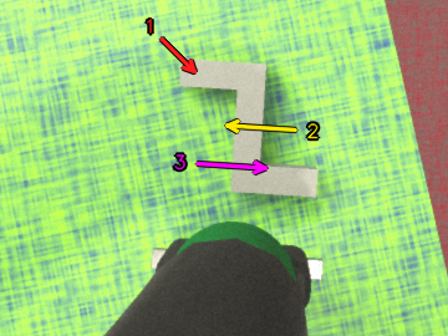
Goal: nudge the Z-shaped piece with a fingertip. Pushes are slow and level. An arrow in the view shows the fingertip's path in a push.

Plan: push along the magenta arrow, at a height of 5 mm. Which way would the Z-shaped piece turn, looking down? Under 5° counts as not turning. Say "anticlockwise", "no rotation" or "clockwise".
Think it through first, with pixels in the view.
The push goes from [197, 163] to [265, 168].
In the view, it goes mostly right.
The center of mass is at [249, 126].
The push's line passes below the center of mass.
Pushing right, below the center of mass, turns it counterclockwise.
Answer: anticlockwise
